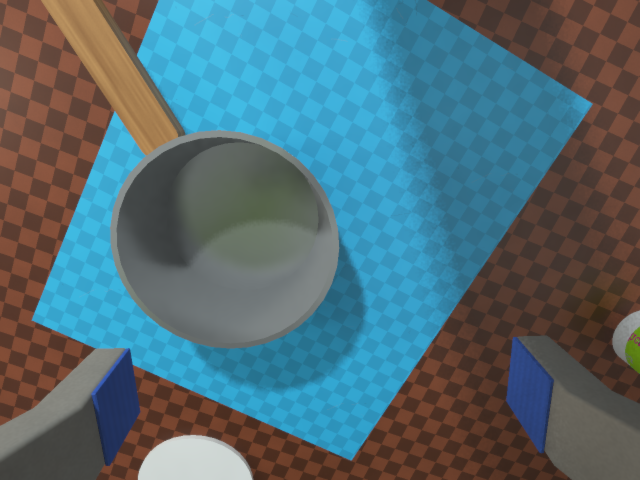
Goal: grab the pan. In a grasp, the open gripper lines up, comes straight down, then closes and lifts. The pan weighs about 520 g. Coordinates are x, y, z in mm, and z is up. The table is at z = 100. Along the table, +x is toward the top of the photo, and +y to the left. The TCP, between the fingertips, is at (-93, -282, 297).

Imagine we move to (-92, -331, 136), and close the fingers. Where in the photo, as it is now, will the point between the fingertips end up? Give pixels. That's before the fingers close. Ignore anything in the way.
(396, 226)

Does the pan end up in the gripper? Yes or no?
Yes
